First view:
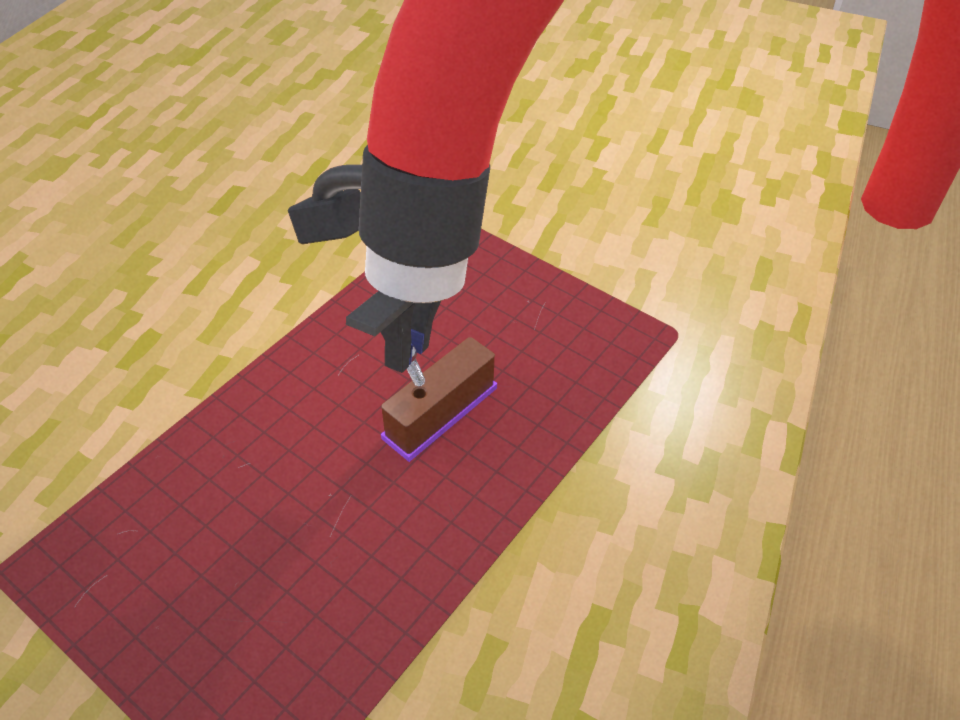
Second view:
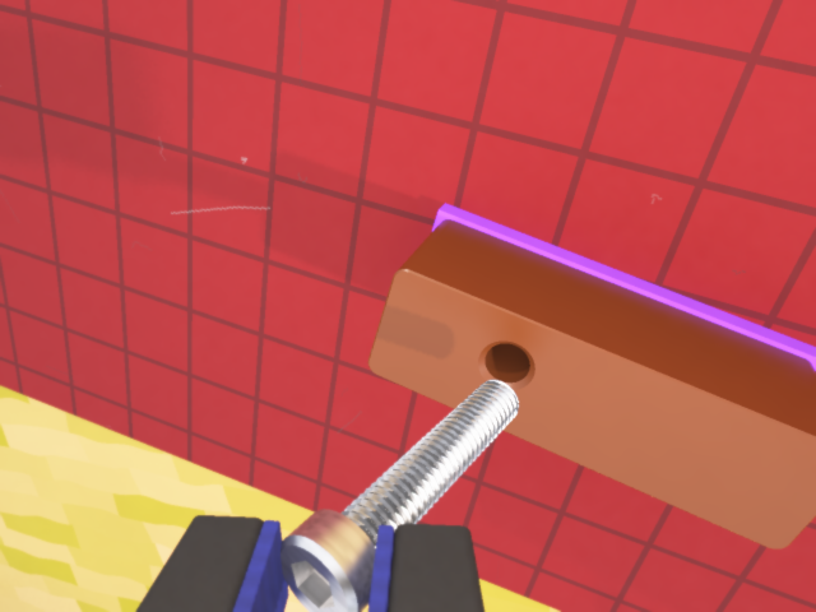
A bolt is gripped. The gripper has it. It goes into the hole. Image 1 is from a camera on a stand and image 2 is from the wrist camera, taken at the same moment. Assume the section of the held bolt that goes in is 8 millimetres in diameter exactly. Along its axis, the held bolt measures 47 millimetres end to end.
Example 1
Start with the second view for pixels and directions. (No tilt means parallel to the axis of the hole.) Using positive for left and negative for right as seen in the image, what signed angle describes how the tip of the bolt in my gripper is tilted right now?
-17°

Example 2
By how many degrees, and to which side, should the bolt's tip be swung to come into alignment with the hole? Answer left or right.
17 degrees, left

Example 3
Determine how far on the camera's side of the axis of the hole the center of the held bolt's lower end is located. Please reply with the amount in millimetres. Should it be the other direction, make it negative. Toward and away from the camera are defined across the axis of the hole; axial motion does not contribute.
0

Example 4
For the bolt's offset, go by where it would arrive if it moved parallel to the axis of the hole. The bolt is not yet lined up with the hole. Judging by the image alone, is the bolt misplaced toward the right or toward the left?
Toward the right

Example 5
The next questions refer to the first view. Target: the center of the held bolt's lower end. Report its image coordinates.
(419, 381)

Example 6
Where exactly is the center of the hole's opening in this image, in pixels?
(419, 392)

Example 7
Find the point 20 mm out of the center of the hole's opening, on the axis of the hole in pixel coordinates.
(418, 373)

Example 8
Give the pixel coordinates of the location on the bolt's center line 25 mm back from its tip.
(411, 365)

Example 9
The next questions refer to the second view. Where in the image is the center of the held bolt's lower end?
(499, 398)

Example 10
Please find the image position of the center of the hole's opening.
(506, 366)

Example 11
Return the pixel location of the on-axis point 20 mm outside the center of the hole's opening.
(484, 428)

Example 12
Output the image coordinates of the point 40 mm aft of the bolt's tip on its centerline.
(349, 547)

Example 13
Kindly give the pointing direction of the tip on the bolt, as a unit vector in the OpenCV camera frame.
[0.58, -0.35, 0.74]

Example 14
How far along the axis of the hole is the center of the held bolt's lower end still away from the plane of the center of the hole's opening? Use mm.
11 mm

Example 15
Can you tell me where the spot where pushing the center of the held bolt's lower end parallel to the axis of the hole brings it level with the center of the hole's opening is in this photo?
(510, 366)

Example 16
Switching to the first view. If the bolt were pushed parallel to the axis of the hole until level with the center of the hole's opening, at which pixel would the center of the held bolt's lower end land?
(420, 391)

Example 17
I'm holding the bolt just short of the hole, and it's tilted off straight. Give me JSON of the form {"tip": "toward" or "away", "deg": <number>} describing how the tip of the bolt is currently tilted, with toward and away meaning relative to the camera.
{"tip": "away", "deg": 14}

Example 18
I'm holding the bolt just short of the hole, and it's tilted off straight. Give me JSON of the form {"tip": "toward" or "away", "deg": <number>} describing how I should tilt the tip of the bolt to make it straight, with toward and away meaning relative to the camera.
{"tip": "toward", "deg": 14}

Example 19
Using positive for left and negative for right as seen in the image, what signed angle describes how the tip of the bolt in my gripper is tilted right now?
-9°

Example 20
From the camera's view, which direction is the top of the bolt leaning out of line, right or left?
Left
